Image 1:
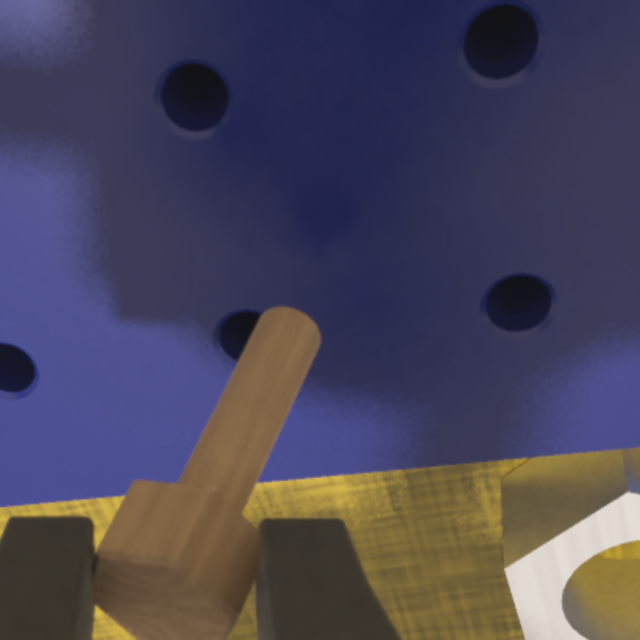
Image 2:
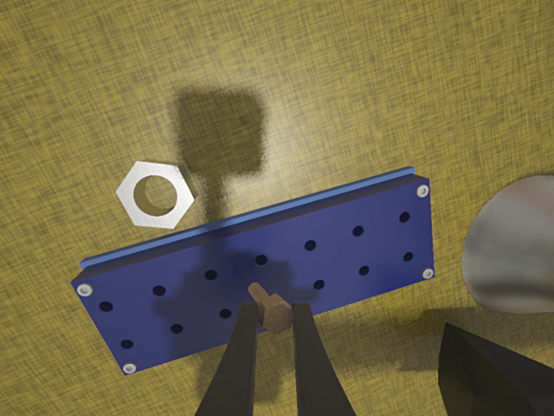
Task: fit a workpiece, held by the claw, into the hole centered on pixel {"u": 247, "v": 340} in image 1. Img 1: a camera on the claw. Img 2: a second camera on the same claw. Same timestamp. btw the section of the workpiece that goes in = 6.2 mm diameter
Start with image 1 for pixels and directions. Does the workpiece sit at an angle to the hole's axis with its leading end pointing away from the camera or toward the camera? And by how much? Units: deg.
toward, 14°
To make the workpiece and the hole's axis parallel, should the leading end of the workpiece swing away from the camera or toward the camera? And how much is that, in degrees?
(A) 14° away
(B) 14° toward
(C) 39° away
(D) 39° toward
A
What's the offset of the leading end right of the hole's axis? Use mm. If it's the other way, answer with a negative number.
+4
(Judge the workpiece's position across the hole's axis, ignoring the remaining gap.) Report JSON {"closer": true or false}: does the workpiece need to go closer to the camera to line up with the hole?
{"closer": false}
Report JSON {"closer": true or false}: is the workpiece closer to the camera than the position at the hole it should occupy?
{"closer": true}
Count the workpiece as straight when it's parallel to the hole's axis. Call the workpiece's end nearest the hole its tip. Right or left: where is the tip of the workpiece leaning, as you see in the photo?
right
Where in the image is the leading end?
[289, 332]
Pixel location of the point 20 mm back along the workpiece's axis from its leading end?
[215, 486]
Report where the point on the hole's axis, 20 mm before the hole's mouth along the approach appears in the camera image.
[223, 451]
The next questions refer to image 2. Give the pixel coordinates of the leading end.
[254, 288]
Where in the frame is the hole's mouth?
[261, 260]
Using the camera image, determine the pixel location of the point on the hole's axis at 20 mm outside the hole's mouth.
[265, 281]
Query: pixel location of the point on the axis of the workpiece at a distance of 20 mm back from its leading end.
[267, 304]
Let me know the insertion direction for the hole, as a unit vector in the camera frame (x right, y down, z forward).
[-0.15, -0.29, 0.94]
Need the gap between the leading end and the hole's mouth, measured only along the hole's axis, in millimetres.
12 mm
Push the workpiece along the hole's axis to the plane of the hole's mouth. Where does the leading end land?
[252, 275]
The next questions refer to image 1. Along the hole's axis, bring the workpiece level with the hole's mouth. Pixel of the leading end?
[300, 270]
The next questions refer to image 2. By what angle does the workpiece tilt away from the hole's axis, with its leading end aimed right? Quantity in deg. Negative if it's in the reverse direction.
-14
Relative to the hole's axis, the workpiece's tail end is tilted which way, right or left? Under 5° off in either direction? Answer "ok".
right
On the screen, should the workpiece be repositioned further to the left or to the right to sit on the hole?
It should be repositioned further to the right.
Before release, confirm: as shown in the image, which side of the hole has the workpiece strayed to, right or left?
Left
